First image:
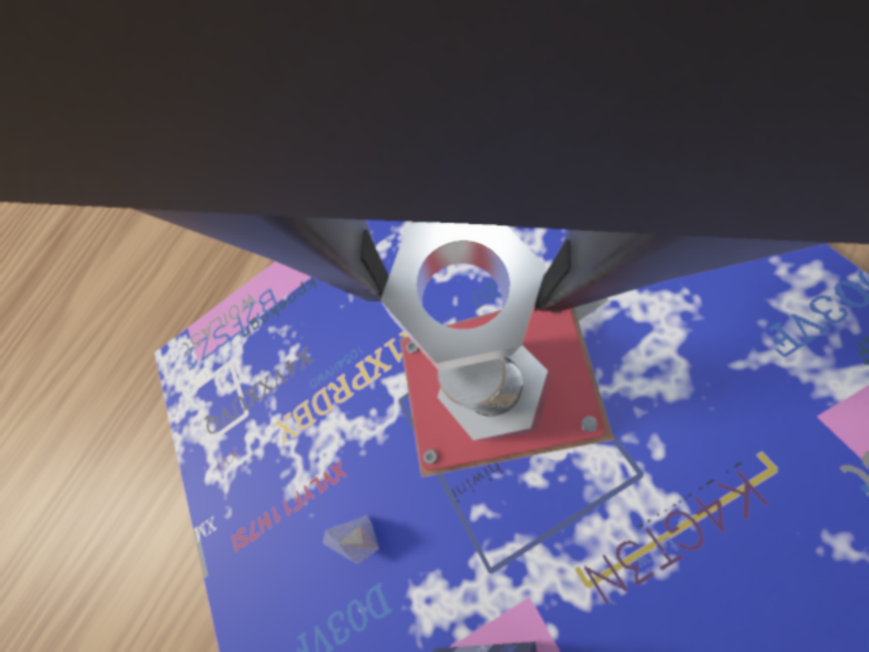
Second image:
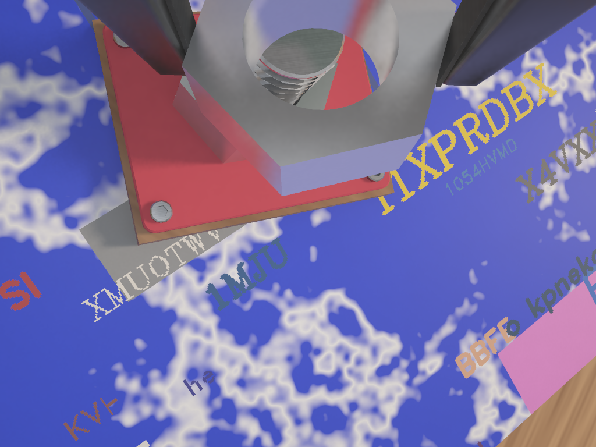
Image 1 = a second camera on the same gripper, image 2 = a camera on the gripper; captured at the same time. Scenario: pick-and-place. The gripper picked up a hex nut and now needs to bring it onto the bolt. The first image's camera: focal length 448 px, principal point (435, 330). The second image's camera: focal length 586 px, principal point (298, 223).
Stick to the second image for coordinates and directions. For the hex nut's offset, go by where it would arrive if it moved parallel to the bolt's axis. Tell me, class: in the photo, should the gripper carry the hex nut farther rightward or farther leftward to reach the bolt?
It should carry it farther rightward.
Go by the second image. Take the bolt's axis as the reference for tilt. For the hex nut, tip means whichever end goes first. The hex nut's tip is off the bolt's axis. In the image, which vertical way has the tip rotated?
Down
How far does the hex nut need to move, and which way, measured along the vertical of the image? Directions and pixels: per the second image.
18.6 mm toward the top
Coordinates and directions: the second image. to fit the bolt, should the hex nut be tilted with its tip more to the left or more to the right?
left
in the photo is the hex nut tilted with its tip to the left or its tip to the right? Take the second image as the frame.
right
